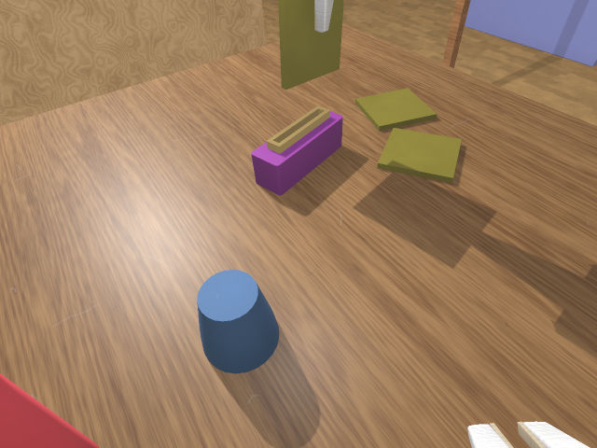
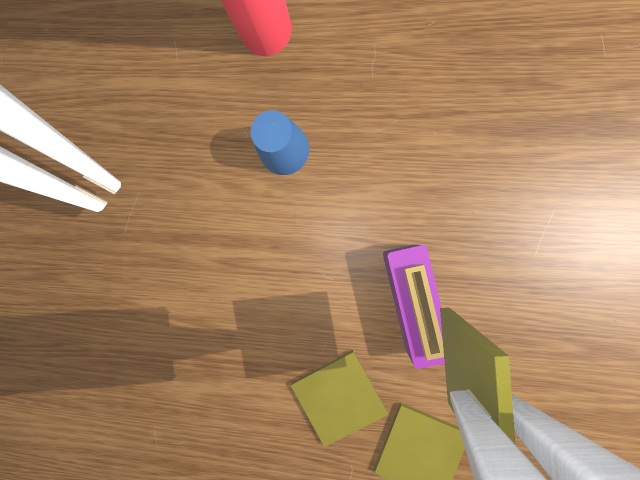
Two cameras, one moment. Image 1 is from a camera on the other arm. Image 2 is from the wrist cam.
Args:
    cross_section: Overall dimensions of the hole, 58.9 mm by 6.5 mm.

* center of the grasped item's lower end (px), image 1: (311, 78)
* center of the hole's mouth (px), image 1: (299, 124)
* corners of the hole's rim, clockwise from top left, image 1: (272, 140), (318, 108), (324, 110), (278, 143)
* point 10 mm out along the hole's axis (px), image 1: (299, 113)
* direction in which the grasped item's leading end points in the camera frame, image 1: [0.01, 0.74, 0.68]
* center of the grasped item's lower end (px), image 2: (448, 355)
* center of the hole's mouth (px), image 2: (425, 312)
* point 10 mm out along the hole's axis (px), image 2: (429, 316)
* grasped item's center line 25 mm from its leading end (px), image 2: (466, 378)
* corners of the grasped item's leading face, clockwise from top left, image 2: (439, 308), (449, 307), (457, 402), (447, 402)
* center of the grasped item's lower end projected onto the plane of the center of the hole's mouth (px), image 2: (432, 337)
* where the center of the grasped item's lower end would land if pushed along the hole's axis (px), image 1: (312, 115)

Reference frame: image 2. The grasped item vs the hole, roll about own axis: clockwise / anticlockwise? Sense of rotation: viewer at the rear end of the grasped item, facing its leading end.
clockwise

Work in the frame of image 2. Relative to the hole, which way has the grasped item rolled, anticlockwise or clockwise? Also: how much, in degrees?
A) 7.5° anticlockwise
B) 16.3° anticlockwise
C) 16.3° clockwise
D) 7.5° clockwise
D

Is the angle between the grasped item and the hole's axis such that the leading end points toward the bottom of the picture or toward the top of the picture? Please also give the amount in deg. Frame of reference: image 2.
3.7° up

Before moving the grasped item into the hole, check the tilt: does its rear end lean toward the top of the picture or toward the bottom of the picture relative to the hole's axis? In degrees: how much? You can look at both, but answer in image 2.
3.7° down

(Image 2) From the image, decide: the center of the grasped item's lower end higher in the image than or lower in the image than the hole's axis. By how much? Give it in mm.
17 mm lower
